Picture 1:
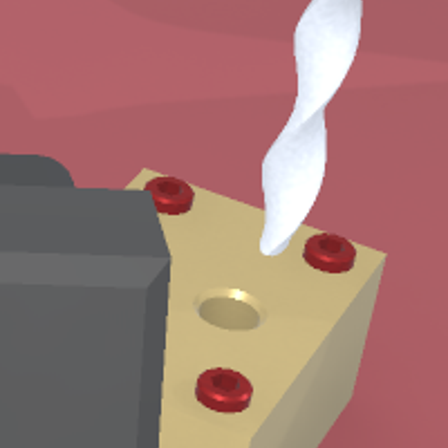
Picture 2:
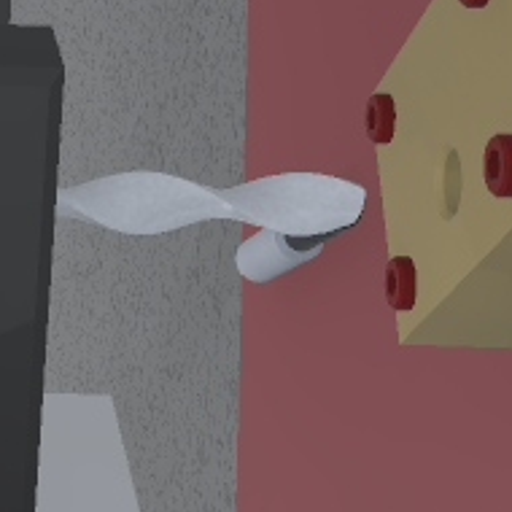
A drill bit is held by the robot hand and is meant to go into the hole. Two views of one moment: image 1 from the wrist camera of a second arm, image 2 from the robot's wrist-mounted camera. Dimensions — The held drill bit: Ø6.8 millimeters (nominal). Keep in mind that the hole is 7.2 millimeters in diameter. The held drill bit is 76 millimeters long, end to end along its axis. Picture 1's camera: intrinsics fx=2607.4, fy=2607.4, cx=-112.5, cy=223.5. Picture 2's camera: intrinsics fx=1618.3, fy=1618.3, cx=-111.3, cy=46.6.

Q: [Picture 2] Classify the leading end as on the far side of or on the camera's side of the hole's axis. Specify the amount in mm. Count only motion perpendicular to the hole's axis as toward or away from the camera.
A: camera's side, 1.8 mm

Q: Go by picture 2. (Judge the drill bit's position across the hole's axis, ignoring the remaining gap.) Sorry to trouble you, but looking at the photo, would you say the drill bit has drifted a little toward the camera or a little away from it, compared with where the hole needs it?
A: toward

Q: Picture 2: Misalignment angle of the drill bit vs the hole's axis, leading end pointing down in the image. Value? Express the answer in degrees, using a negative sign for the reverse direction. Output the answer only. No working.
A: -2

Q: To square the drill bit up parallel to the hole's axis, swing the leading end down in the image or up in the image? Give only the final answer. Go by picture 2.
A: down

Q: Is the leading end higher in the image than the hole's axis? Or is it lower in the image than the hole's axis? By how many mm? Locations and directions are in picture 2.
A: lower, 2.8 mm
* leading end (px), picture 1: (274, 241)
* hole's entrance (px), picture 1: (230, 309)
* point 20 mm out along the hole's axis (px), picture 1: (261, 161)
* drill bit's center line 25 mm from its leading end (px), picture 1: (323, 49)
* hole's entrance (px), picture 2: (447, 181)
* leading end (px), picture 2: (356, 204)
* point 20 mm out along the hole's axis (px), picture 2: (262, 175)
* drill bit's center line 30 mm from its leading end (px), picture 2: (76, 202)
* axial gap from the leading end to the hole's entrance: 10.4 mm
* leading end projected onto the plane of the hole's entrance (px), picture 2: (453, 208)
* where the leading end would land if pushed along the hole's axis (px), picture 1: (258, 316)
